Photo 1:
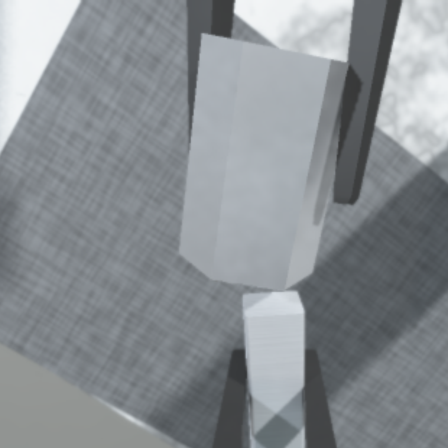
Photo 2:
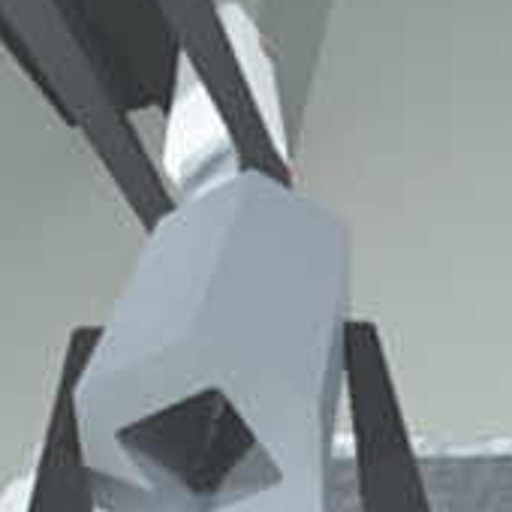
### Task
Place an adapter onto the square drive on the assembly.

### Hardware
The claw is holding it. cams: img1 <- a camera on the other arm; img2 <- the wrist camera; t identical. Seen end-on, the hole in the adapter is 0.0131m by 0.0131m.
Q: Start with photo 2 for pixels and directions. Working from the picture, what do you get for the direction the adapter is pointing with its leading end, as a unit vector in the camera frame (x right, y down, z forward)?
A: [0.16, -0.50, 0.85]
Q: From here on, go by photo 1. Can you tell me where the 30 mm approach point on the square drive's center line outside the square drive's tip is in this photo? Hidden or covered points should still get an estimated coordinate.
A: (268, 163)
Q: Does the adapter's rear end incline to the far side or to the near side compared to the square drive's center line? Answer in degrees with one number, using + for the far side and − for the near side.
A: 0
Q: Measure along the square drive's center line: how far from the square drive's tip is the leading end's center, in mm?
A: 10.1 mm
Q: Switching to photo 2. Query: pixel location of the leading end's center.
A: (256, 268)
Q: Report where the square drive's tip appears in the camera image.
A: (230, 272)
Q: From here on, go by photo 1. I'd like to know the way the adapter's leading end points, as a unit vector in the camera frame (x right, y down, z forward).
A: [-0.18, 0.87, 0.46]
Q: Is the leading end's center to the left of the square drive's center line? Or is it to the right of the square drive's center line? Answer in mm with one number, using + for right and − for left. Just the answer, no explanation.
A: -5.3
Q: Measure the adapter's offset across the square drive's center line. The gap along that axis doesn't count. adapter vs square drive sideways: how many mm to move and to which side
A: 5.3 mm, right
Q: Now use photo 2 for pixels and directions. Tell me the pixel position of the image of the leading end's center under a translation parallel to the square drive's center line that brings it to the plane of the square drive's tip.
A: (254, 241)
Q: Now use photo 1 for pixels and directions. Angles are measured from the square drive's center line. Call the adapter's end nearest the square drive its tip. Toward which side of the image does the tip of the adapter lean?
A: Left
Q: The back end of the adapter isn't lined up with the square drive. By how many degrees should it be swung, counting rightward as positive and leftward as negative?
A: -12°
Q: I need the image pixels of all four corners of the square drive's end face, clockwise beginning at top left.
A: (242, 294), (296, 290), (305, 313), (245, 317)
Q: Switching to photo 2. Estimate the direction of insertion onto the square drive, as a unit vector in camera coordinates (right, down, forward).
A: [-0.01, -0.42, 0.91]
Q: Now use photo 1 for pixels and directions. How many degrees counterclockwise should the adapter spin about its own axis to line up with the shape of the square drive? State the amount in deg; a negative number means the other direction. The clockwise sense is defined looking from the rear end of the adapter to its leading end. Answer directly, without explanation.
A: 2
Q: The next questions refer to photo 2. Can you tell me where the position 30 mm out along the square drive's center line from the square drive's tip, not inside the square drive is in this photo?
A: (232, 370)
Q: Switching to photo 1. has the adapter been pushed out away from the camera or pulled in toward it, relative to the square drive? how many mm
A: pulled in toward the camera, 2.2 mm
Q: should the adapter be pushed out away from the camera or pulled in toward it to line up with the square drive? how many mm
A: pushed out away from the camera, 2.2 mm
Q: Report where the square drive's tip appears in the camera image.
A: (272, 303)
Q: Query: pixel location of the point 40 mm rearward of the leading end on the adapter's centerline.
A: (281, 53)
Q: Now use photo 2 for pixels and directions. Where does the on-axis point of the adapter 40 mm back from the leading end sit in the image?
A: (200, 453)
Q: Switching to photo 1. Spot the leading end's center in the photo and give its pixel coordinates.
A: (246, 264)
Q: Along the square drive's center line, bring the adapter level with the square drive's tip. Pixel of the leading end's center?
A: (248, 308)
